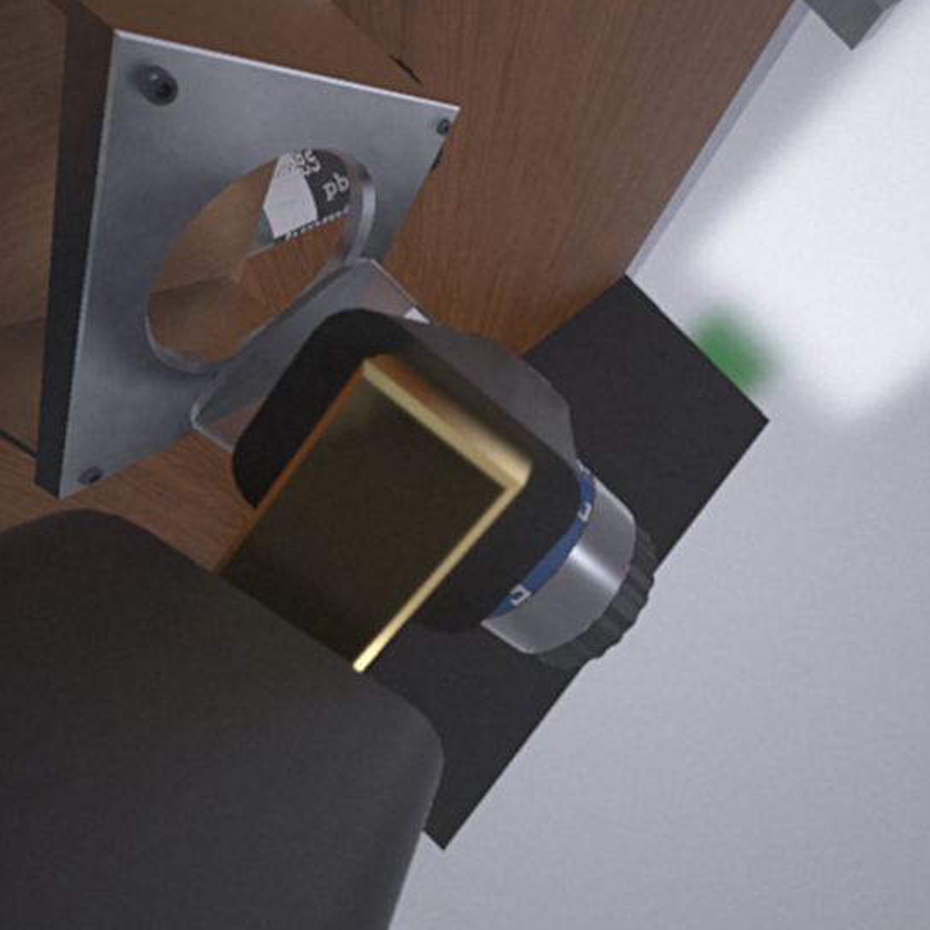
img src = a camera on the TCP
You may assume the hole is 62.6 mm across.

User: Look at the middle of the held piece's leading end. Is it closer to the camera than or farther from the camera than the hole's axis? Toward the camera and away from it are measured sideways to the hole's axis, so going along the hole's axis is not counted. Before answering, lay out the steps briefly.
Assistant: Leading end at (283, 335), hole at (279, 270)
Gap along the axis ≈ 9.8 mm
Pushed straight in, it lands at (249, 308)
Its miss has a component of 5.0 px farther from the camera
Scale that way ≈ 2.15 px/mm
Offset = 5.0 / 2.15 = 2.3 mm
So: Farther

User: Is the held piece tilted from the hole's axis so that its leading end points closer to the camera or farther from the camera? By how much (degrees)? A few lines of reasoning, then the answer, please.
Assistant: If it were straight, the held piece would be seen about 68° from end-on
It's seen about 83° from end-on
Its back end leans 83 - 68 = 15° farther from the camera, so its leading end points closer to the camera
So: 15° closer

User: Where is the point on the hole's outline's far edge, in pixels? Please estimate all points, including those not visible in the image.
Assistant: (318, 307)

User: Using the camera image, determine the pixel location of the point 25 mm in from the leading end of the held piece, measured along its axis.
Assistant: (365, 403)

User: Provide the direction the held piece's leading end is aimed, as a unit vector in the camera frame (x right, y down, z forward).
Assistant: [-0.64, -0.65, -0.41]

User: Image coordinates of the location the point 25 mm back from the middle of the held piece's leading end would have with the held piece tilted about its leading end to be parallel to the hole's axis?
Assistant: (365, 399)

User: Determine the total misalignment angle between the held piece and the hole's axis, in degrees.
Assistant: 16
